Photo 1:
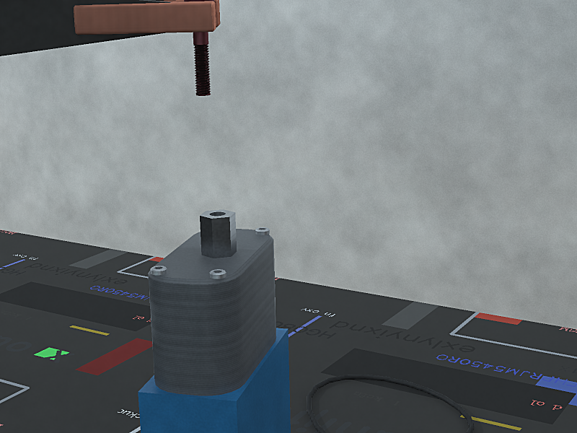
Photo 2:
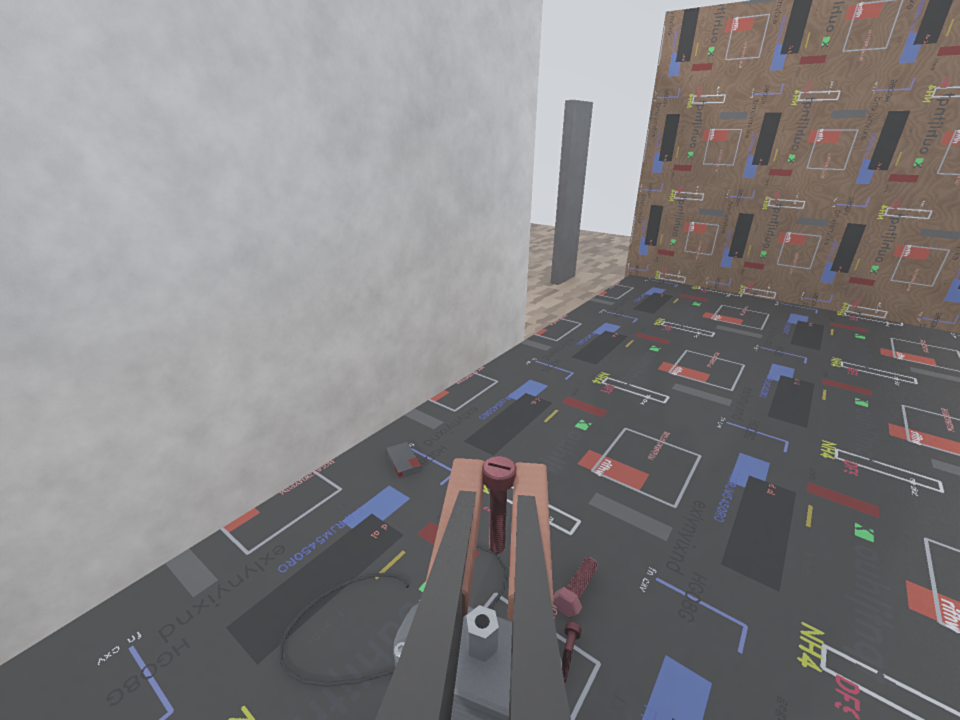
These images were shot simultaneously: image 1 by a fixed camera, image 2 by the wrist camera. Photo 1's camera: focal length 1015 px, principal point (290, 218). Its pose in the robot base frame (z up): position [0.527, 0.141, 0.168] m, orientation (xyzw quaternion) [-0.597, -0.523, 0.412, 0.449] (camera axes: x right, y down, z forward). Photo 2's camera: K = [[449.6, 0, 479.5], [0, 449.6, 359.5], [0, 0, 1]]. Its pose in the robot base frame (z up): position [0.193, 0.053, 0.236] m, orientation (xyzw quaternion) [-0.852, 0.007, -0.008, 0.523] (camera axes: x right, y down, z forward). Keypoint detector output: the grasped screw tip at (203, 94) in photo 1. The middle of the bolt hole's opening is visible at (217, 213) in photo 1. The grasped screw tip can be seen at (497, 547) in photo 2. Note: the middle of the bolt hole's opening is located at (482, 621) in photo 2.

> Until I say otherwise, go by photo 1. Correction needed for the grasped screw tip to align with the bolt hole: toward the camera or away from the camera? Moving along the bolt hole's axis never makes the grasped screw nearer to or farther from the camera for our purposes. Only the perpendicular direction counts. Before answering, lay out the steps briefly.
Photo 1: lower end at (203, 94), bolt hole at (217, 213)
Photo 2: lower end at (497, 547), bolt hole at (482, 621)
Let g be the gap along the axis, d the offset away from photo 1's camera, and s the offset to the right in photo 1
s ≈ -3.0 mm
In photo 1 it looks 38.3 mm out along the axis: 0.97 g + 0.25 d = 38.3
In photo 2 it looks 4.3 mm across the axis (right is positive): -1.0 d - 0.01 s = 4.3
Solving: g = 40.6 mm, d = -4.3 mm
Final answer: away

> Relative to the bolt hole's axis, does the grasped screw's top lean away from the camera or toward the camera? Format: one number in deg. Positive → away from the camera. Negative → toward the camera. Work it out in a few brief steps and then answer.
If it were straight, the grasped screw would be seen about 82° from end-on
It's seen about 82° from end-on
Its top leans 82 - 82 = 0°
Final answer: 0

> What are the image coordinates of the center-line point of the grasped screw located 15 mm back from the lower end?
(201, 47)

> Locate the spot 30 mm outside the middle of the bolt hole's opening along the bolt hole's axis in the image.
(213, 125)

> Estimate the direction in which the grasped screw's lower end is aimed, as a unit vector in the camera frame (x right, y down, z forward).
[0.02, 0.97, 0.25]

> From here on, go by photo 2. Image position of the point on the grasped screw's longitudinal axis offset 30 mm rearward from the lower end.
(499, 471)

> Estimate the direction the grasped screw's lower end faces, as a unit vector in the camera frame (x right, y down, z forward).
[0.00, 0.89, 0.45]

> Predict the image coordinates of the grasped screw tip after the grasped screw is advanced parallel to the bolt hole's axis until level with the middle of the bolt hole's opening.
(494, 629)

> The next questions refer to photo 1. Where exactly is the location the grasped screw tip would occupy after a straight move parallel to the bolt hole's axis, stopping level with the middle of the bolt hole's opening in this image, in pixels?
(208, 217)
